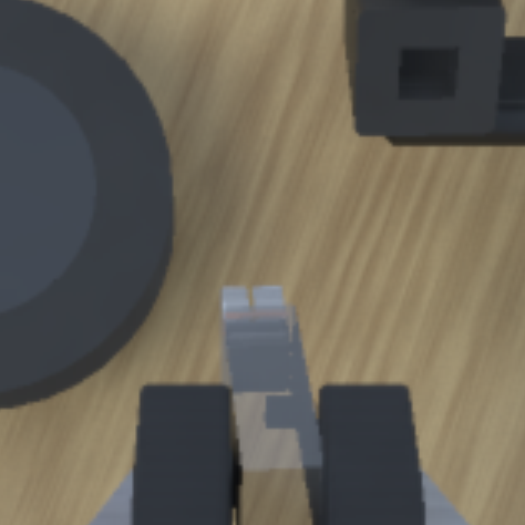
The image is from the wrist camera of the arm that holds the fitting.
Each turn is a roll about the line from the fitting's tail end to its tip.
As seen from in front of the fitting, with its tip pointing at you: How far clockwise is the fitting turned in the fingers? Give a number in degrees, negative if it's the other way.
-2

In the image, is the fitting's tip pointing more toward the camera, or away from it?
away
